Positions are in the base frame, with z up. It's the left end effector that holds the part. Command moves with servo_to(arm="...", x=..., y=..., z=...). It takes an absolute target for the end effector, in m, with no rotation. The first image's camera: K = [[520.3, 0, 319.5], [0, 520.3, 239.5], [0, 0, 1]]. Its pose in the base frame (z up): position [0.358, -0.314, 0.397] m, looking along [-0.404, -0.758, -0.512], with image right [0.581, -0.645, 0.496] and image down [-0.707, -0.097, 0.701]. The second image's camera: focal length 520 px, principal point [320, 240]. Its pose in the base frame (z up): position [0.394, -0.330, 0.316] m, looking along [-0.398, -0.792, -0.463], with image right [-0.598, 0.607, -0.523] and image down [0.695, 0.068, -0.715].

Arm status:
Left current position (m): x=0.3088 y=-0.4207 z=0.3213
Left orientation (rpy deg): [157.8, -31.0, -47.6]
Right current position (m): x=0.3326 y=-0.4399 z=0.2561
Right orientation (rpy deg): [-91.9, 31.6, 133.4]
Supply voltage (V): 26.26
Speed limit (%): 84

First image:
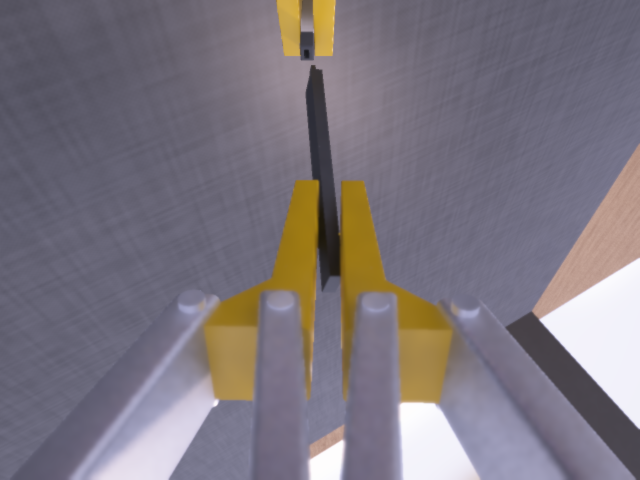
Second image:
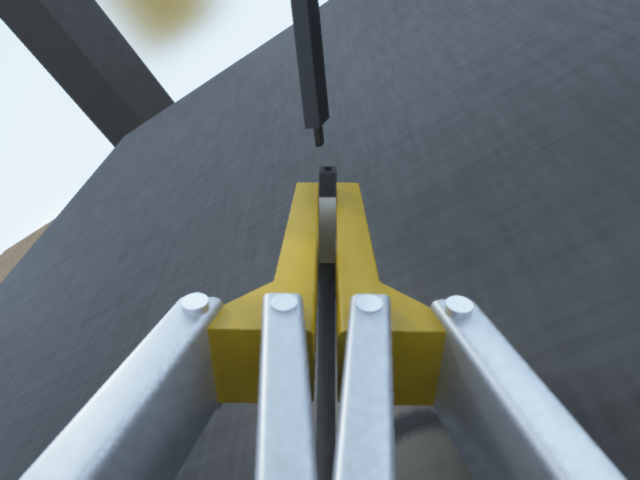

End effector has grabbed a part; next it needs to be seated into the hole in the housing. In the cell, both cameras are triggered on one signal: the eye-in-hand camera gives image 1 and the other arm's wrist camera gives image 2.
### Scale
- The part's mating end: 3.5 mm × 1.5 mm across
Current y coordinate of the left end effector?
-0.4207 m
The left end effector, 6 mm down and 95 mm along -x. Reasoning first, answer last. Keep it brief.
Now at x=0.3088 y=-0.4207 z=0.3213
Move by x=-0.0950 y=0.0000 z=-0.0060
x: 0.3088 - 0.0950 = 0.2138
y: -0.4207 + 0.0000 = -0.4207
z: 0.3213 - 0.0060 = 0.3153
Answer: servo_to(arm="left", x=0.2138, y=-0.4207, z=0.3153)
